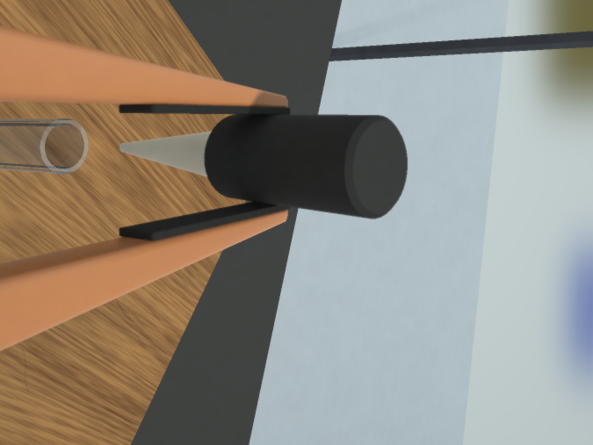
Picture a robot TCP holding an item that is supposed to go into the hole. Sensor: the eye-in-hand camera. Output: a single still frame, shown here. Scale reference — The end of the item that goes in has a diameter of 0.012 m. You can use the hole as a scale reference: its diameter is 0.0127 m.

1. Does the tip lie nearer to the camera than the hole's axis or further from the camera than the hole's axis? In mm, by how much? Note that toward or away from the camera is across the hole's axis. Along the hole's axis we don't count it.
Further, 2.1 mm
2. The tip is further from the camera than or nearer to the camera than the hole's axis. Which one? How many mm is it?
Further, 2.1 mm
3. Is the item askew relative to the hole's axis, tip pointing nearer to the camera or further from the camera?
Further
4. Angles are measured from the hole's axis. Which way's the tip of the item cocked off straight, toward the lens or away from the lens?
Away
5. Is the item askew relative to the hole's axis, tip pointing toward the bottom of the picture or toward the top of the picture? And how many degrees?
Up, 1°
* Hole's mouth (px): [65, 146]
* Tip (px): [123, 147]
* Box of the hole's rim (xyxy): [44, 123, 84, 168]
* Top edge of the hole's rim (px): [66, 123]
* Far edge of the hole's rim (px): [84, 146]
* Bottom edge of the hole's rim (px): [63, 169]
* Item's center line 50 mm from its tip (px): [250, 157]
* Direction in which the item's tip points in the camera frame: [-0.75, -0.01, 0.66]
